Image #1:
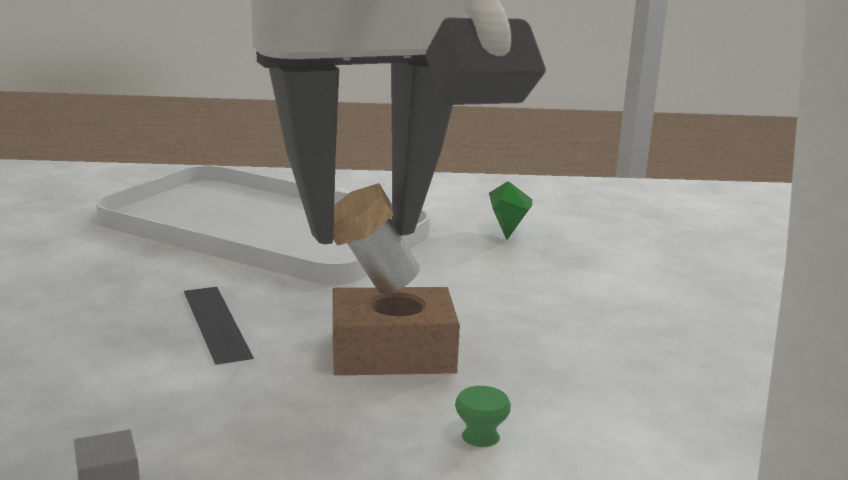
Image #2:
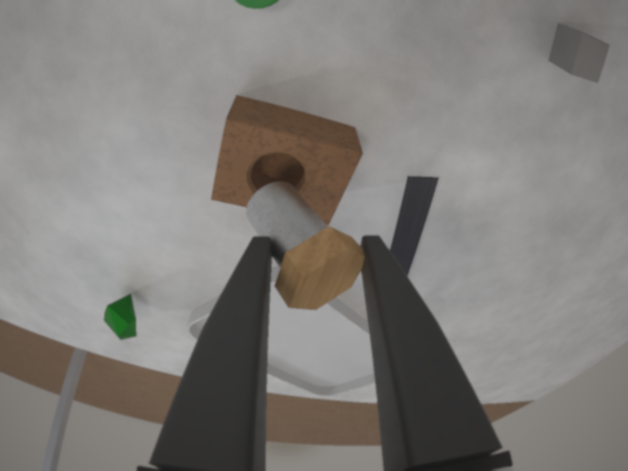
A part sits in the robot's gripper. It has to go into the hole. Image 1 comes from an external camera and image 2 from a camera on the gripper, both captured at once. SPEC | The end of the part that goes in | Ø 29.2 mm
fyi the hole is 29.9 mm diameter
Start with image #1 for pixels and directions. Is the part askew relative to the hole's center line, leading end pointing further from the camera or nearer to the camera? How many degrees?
6 degrees further
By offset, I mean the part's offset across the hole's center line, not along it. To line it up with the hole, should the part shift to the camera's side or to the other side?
the camera's side
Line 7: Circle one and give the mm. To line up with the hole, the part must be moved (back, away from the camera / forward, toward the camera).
Forward, toward the camera, 7.5 mm
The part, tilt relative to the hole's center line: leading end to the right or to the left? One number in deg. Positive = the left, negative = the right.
-30
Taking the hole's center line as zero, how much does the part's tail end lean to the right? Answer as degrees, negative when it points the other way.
-30
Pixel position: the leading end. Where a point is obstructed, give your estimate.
(398, 277)
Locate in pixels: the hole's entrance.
(397, 303)
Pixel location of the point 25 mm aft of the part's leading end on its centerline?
(377, 245)
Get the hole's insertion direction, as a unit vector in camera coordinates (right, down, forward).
[-0.04, 0.93, 0.35]
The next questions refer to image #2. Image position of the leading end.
(271, 204)
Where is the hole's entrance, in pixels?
(277, 178)
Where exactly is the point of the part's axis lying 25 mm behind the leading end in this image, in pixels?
(295, 236)
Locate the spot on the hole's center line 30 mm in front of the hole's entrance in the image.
(275, 214)
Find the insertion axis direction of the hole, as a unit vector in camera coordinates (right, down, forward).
[-0.03, -0.69, 0.72]
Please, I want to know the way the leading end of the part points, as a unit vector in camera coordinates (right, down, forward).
[-0.53, -0.66, 0.53]
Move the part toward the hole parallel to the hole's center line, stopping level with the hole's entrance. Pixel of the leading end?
(273, 188)
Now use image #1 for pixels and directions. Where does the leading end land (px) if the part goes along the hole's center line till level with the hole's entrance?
(397, 298)
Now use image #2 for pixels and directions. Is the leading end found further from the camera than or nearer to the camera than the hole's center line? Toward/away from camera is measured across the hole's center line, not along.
further
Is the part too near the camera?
No
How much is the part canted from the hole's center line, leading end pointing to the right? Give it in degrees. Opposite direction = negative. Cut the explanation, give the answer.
-31
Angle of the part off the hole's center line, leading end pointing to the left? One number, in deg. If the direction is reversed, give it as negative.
31
